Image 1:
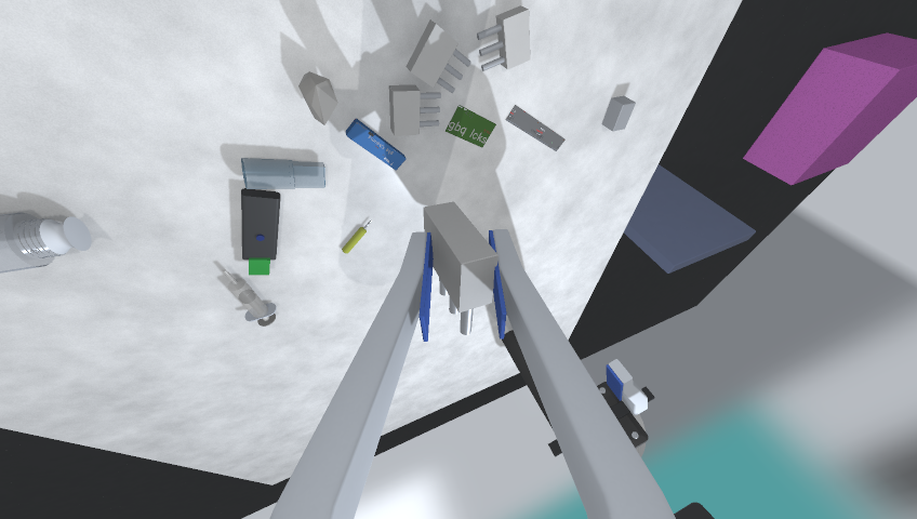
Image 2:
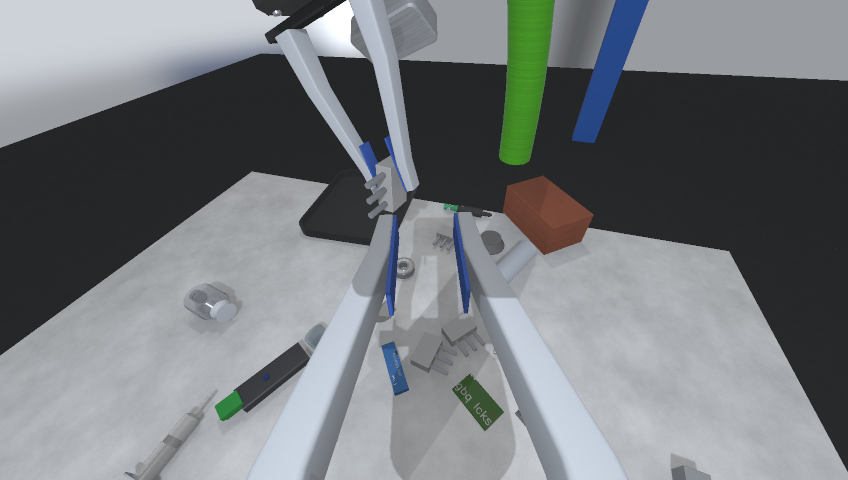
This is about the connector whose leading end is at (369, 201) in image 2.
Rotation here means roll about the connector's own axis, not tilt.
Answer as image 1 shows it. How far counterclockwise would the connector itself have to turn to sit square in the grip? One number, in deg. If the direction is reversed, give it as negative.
-22
